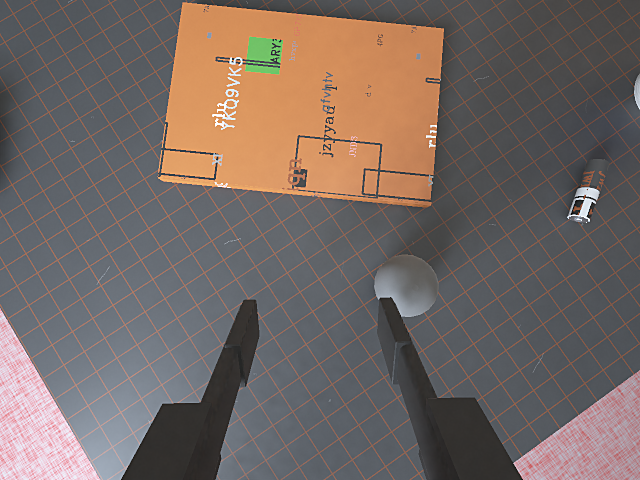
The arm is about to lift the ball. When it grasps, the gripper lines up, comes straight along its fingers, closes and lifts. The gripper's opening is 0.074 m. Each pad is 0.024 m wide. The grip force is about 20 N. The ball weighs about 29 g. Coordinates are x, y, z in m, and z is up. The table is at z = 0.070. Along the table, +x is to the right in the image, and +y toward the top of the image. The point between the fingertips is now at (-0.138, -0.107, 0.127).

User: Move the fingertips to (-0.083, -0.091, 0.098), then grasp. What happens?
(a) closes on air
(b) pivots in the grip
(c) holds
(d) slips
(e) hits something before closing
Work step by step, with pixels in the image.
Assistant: Open fingertips: (343, 288) and (446, 286)
Their height above the table: 0.028 m
Way in: clear.
The fingers overlap it by 0.017 m from their tips.
Width at the pads: 0.042 m
Once gripped, the pads press on it about 10° from head-on.
Weight: about 29 g
Center of mass: (405, 285)
The pads can hold that.
Answer: c
